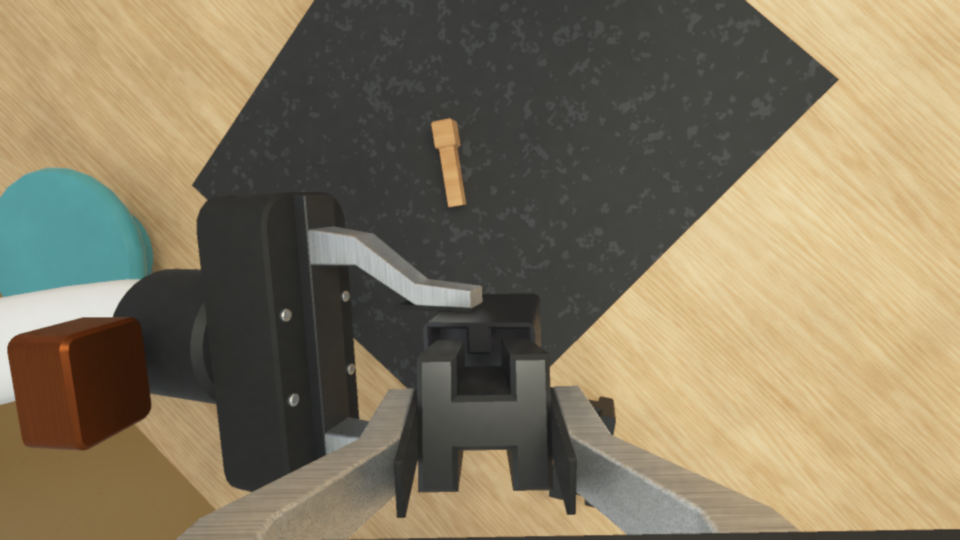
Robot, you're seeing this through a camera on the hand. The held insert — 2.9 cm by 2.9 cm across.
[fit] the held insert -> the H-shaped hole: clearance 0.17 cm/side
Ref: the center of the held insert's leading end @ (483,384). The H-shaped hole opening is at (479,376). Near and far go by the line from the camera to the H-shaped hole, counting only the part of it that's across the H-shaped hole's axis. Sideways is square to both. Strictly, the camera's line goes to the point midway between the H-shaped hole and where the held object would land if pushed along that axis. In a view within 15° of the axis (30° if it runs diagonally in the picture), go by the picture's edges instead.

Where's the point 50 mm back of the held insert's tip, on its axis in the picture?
(484,418)
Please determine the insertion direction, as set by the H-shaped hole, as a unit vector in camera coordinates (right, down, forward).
[0.15, -0.15, 0.98]
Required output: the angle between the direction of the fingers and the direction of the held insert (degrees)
15°
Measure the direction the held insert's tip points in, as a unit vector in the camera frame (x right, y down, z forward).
[0.00, 0.07, 1.00]
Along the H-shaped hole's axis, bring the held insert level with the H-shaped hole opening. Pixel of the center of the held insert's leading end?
(486,377)
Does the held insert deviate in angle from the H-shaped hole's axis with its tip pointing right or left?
left
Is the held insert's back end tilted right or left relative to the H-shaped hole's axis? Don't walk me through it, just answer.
right
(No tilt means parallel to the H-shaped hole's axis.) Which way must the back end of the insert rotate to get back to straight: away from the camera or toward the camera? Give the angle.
Away from the camera, 15°
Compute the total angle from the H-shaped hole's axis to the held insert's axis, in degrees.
15°
